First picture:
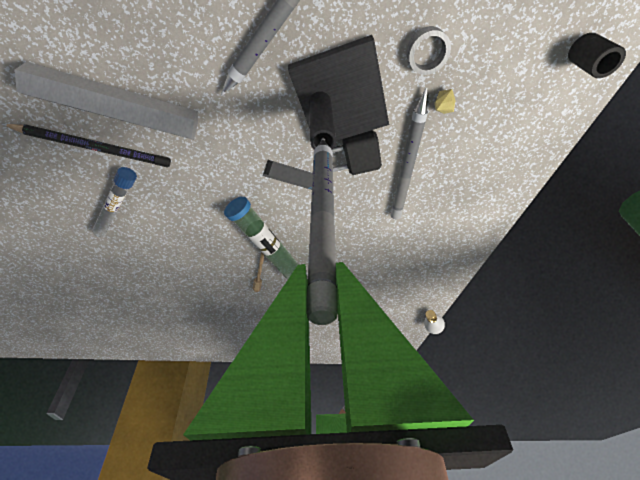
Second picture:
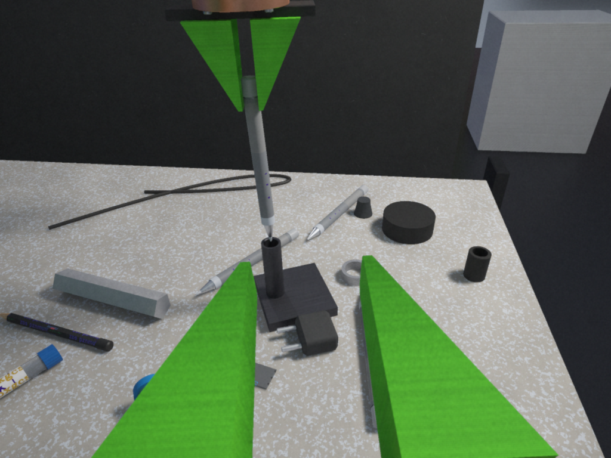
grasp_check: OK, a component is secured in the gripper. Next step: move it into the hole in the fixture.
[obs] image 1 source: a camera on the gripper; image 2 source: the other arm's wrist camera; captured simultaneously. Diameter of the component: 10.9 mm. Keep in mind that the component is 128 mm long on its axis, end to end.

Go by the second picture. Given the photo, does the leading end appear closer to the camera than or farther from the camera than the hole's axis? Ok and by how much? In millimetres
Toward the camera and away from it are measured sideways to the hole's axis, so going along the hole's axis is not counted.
2.1 mm farther
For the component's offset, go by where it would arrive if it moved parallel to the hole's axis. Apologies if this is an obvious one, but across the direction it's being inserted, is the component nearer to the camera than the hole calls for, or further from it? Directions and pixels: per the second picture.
further
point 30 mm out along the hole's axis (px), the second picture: (268, 211)
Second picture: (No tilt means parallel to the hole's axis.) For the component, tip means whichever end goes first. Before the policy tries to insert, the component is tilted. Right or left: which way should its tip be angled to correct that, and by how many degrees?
Left, 2 degrees
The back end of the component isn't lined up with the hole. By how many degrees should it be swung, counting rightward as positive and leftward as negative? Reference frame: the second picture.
+2°
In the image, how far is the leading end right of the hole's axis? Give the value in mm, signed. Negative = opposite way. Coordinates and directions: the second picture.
0.1
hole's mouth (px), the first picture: (323, 141)
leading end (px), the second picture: (270, 240)
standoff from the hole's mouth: 0.2 mm
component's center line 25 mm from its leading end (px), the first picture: (322, 160)
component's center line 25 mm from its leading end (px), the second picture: (267, 214)
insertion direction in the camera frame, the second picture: [0.03, 0.82, 0.57]
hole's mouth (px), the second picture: (270, 242)
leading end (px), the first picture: (323, 139)
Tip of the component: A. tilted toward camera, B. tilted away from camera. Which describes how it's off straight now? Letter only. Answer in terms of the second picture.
A
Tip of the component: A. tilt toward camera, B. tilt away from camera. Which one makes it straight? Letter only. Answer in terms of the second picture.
B
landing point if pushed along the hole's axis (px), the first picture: (323, 138)
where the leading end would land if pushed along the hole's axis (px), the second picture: (270, 241)
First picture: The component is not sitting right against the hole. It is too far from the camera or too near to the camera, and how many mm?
Too near to the camera, by 2.1 mm.
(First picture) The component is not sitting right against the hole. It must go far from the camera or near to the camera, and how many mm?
Far from the camera, by 2.1 mm.
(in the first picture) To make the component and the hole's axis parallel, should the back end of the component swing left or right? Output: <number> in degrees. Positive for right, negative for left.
2
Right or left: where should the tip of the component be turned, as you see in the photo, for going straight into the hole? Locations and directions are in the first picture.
left
